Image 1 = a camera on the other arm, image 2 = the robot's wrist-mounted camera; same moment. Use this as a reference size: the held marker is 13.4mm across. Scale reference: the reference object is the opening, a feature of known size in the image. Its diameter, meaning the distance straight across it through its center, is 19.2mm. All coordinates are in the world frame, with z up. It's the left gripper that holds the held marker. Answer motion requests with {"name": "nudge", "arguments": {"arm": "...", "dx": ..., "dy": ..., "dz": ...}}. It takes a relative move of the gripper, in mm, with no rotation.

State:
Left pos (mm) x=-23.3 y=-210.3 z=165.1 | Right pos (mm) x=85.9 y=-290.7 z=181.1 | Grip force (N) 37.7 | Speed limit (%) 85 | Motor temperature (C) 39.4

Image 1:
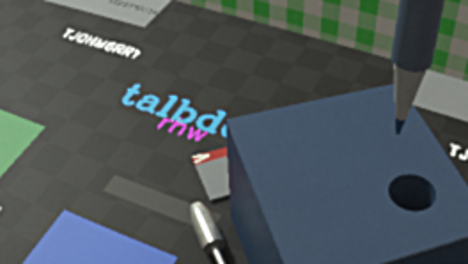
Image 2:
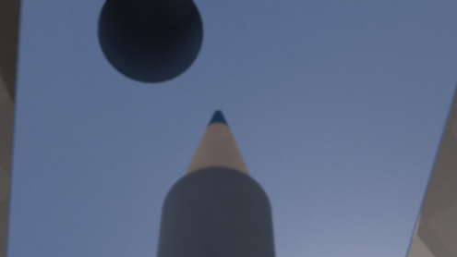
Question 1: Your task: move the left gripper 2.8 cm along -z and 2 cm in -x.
{"name": "nudge", "arguments": {"arm": "left", "dx": -20.0, "dy": 0.0, "dz": -28.0}}
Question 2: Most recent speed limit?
85%
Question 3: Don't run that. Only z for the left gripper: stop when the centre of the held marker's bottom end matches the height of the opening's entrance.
{"name": "nudge", "arguments": {"arm": "left", "dx": 0.0, "dy": 0.0, "dz": -35.2}}
